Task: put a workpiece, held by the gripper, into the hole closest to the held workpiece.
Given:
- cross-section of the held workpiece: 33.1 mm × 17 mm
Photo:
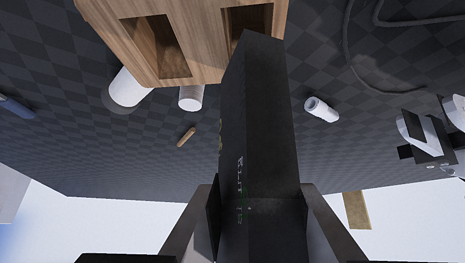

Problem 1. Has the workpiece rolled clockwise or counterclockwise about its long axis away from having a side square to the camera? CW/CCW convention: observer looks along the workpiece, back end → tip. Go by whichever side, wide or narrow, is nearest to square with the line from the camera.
Clockwise
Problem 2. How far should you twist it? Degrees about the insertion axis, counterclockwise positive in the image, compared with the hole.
+25
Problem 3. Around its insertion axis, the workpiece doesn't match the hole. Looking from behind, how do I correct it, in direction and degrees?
Counter-clockwise by 25°
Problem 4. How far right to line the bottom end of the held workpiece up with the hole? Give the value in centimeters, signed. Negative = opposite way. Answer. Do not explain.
0.04
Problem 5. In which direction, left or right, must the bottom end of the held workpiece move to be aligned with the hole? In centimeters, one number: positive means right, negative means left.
0.04
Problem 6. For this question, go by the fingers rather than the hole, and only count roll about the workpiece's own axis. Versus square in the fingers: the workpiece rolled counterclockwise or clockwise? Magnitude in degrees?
Clockwise, 25°
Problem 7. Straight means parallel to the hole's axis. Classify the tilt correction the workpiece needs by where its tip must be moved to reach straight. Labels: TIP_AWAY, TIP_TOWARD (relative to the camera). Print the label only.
TIP_AWAY
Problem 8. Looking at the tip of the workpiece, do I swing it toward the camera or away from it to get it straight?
Away
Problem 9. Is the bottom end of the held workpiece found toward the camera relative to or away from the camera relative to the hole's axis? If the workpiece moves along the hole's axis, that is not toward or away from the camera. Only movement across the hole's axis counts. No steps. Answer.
Away
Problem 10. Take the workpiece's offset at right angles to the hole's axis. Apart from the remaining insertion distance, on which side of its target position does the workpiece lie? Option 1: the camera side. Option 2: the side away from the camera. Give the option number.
2
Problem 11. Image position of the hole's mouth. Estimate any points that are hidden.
[248, 45]
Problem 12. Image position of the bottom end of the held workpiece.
[248, 62]
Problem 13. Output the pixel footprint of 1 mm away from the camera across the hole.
1.8
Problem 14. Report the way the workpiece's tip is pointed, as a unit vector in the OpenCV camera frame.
[0.01, -0.94, 0.35]
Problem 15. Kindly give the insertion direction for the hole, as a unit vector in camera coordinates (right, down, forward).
[0.01, -0.91, 0.42]
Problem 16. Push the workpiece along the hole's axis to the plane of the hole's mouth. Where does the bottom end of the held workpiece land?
[247, 51]
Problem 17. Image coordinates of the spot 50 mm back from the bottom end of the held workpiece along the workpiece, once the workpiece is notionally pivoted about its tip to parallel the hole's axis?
[251, 167]
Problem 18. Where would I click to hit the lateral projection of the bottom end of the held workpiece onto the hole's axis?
[248, 56]
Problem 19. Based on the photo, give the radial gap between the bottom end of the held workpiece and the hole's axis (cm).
0.35 cm
